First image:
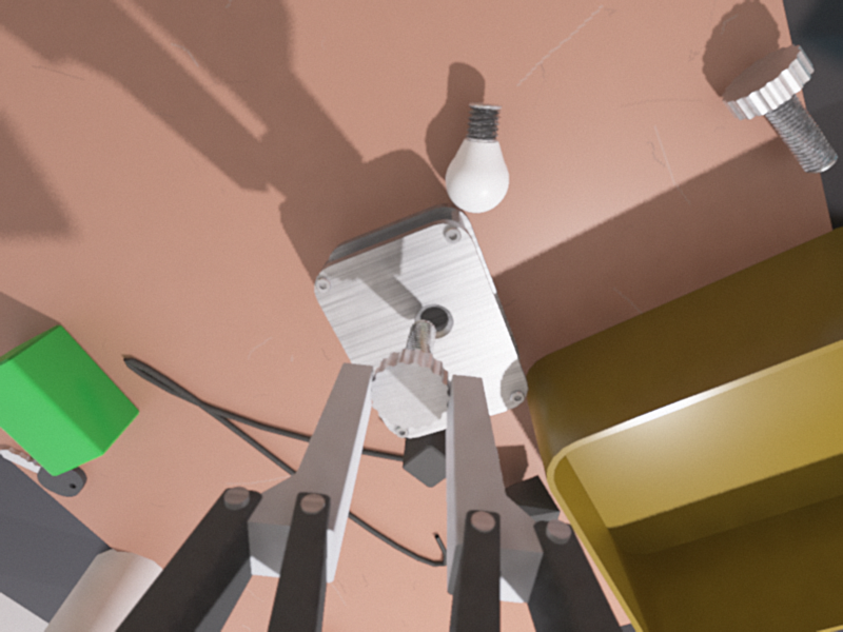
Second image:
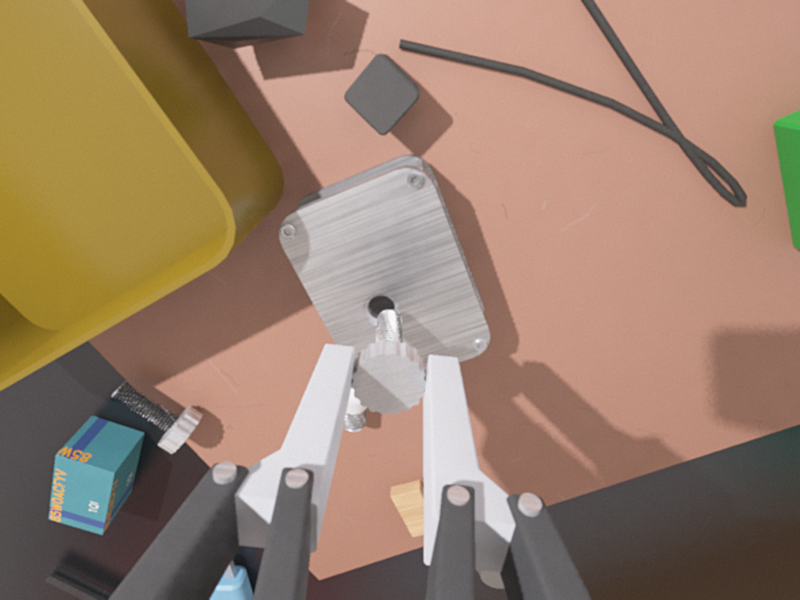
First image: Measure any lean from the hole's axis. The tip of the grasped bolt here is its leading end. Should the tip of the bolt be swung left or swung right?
It should be swung left.

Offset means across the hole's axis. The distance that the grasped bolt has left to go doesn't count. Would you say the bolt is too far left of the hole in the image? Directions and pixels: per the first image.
Yes

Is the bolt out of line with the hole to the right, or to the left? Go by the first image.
left
